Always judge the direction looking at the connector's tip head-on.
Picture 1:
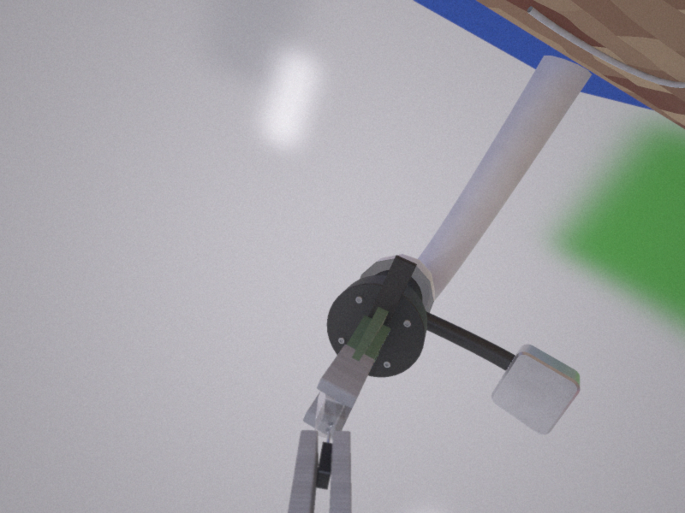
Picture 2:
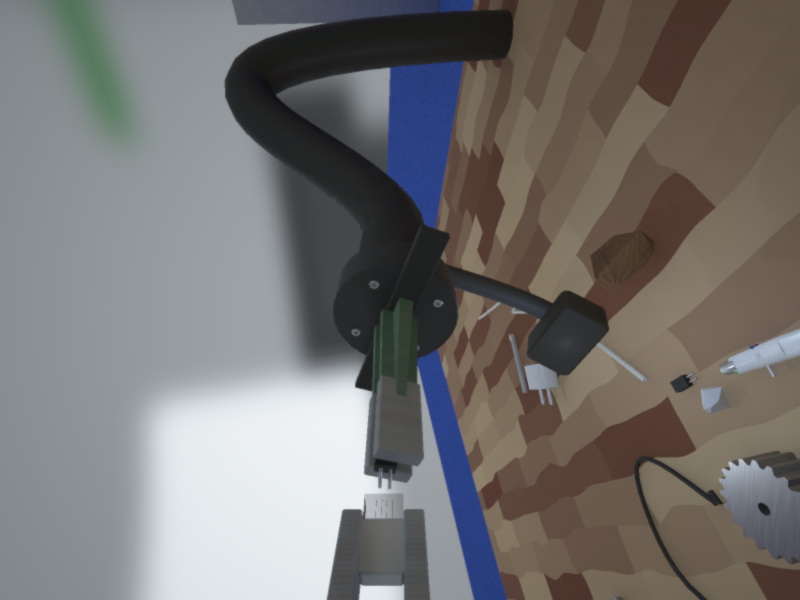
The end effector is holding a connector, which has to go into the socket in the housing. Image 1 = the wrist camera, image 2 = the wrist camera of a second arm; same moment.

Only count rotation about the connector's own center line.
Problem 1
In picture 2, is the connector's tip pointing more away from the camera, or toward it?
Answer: toward
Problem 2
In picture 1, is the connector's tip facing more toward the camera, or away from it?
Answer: away
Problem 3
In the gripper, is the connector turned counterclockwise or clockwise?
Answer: counterclockwise
